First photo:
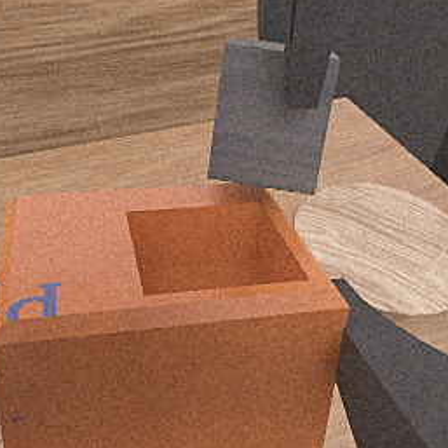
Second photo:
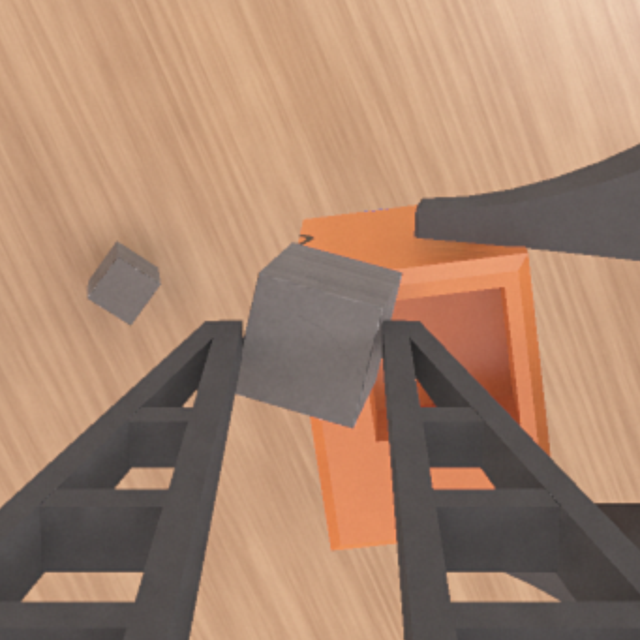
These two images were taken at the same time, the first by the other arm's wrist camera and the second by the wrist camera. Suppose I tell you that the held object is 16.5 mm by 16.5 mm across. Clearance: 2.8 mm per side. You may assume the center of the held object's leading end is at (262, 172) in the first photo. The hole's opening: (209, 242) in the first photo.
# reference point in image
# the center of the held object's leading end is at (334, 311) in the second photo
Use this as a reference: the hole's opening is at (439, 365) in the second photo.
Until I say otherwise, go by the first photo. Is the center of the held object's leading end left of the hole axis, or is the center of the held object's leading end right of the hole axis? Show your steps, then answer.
Leading end at (262, 172), hole at (209, 242)
Gap along the axis ≈ 3.9 mm
Pushed straight in, it lands at (260, 194)
Its miss has a component of 46.3 px right
Scale that way ≈ 6.41 px/mm
Offset = 46.3 / 6.41 = 7.2 mm
=> right

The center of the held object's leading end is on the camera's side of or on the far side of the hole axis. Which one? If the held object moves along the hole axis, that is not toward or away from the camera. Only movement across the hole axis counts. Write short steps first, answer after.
The first photo: leading end at (262, 172), hole at (209, 242)
The second photo: leading end at (334, 311), hole at (439, 365)
Let g be the gap along the axis, d the offset away from the first photo's camera, and s the offset to the right in the first photo
s ≈ 7.2 mm
In the first photo it looks 12.0 mm out along the axis: 0.85 g + 0.52 d - 0.03 s = 12.0
In the second photo it looks -14.0 mm across the axis (right is positive): -0.96 d + 0.3 s = -14.0
Solving: g = 4.1 mm, d = 16.8 mm
=> far side

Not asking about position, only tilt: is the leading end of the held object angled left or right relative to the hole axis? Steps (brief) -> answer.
Leading end at (262, 172)
20 mm back along its center line: (282, 49)
If it were straight, that would be at (274, 52)
The difference has a component of 8.9 px right
At about 6.59 px/mm, that's 8.9 / 6.59 = 1.4 mm
Its tail end leans asin(1.4 / 20) = 4° that way, so its leading end points left
=> left

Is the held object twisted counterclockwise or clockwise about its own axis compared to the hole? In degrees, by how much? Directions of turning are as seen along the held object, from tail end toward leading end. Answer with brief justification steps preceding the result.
Across its leading end, its midline runs from (213, 165) to (312, 180)
Matched to the hole, that would run from (214, 170) to (308, 175)
So it's rolled about 21° clockwise
=> 21° clockwise

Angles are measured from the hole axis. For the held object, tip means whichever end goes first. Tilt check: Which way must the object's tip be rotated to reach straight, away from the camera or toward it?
The tip must be rotated 9° away from the camera.

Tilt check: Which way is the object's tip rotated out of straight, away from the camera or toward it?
The tip is rotated 9° toward the camera.

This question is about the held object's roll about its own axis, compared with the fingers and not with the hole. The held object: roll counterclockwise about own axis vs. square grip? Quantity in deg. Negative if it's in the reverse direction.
-13
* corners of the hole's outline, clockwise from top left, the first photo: (125, 211), (260, 202), (309, 279), (143, 295)
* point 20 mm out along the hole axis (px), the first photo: (217, 110)
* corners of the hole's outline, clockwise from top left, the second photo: (355, 305), (504, 286), (521, 425), (375, 442)
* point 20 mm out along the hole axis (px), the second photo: (446, 424)
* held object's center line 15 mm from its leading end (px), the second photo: (314, 339)
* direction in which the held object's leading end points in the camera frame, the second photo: [0.17, -0.13, 0.98]
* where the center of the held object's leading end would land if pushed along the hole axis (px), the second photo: (335, 301)
